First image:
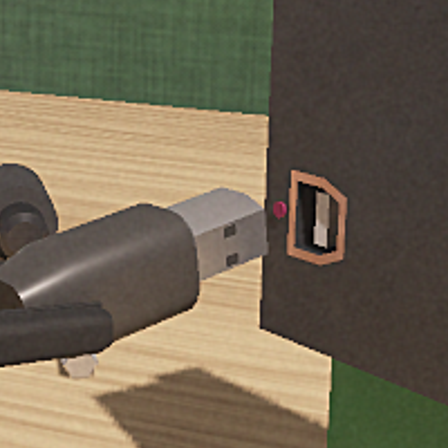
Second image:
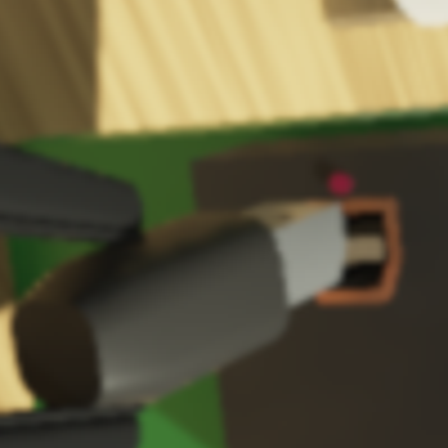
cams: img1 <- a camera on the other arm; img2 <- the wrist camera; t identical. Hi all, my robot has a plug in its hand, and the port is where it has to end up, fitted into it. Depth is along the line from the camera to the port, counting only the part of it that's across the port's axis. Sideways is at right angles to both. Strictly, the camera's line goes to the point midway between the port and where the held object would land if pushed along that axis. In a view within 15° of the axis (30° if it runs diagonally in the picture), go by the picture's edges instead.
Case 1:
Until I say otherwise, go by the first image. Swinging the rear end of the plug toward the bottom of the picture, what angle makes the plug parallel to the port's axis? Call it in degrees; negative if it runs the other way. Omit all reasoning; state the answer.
-10
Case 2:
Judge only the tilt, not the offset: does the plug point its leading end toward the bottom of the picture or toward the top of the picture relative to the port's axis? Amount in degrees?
up, 10°
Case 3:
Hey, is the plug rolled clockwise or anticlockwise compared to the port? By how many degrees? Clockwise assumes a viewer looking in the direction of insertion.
clockwise, 1°
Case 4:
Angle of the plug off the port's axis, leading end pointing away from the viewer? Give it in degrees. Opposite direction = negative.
0
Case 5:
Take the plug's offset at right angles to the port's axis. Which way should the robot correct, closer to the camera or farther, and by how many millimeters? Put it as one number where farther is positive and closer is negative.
-2 mm
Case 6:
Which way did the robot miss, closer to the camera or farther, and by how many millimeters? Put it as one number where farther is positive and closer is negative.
+2 mm
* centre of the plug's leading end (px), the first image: [246, 224]
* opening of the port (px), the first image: [316, 220]
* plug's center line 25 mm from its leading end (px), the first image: [76, 291]
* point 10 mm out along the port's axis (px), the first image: [251, 230]
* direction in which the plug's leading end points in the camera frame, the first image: [0.79, -0.30, 0.54]
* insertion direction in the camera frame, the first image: [0.83, -0.12, 0.55]
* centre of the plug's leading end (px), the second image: [309, 241]
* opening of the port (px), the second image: [348, 251]
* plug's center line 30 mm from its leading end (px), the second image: [92, 338]
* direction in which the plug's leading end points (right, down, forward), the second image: [0.57, -0.28, 0.77]
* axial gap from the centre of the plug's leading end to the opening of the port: 9 mm
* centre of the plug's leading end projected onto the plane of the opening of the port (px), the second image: [346, 224]
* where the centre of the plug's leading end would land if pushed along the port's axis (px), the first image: [302, 215]
